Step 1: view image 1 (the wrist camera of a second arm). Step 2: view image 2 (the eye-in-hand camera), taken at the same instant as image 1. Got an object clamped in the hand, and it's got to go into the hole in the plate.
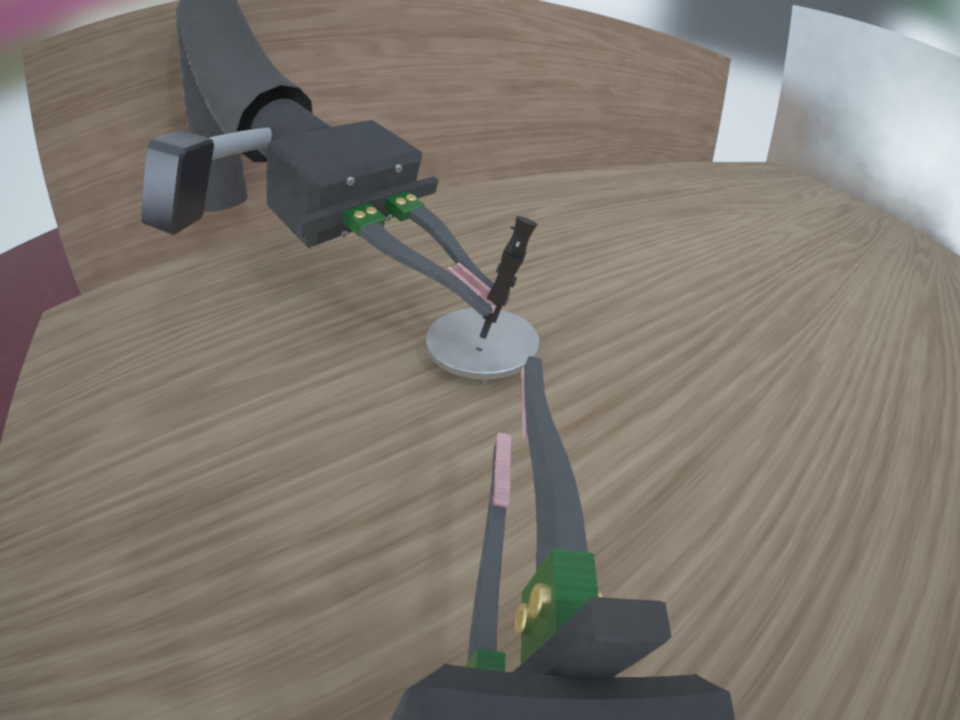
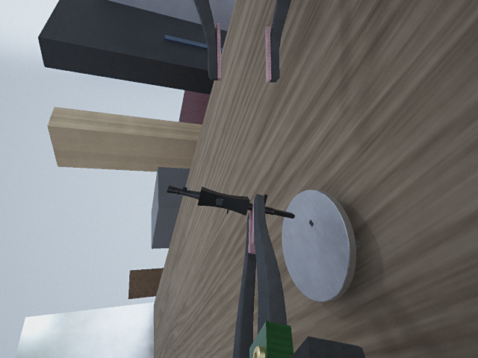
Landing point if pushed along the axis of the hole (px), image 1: (482, 353)
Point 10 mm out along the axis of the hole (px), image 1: (479, 334)
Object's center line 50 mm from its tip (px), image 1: (510, 263)
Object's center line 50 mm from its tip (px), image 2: (210, 198)
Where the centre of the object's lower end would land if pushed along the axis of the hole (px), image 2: (309, 216)
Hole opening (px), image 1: (479, 349)

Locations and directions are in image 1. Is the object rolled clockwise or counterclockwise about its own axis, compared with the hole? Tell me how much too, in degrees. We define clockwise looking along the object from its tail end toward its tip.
Hard to tell from this view: probably between 6.0° counterclockwise and 42.0° counterclockwise. I'd look again from closer, or from another side.

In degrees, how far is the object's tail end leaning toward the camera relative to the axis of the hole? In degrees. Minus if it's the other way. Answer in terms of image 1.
11.1

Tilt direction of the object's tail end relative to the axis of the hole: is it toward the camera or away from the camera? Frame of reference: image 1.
Toward

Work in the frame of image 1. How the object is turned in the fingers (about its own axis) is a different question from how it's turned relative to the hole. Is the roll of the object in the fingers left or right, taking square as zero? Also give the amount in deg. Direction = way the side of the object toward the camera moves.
Hard to tell from this view: somewhere between 2.0° right and 38.0° right. I'd look again from closer, or from another side.
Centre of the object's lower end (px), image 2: (294, 216)

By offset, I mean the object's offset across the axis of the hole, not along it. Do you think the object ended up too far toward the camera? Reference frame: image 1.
Yes

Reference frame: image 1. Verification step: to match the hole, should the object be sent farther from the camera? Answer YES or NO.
YES
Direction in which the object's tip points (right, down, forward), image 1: [-0.26, 0.63, 0.73]
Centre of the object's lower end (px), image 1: (482, 337)

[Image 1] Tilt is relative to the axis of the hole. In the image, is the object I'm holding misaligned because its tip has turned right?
No

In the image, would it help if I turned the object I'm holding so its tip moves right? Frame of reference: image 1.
Yes
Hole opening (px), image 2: (311, 223)
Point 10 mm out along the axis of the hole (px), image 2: (297, 223)
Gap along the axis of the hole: 11 mm

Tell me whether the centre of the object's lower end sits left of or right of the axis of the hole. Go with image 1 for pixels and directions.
Right

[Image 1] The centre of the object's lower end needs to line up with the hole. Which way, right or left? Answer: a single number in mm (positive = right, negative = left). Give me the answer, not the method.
-2

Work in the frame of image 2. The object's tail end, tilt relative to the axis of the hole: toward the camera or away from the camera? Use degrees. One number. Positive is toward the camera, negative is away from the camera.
-11.9

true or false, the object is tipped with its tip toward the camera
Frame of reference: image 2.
true
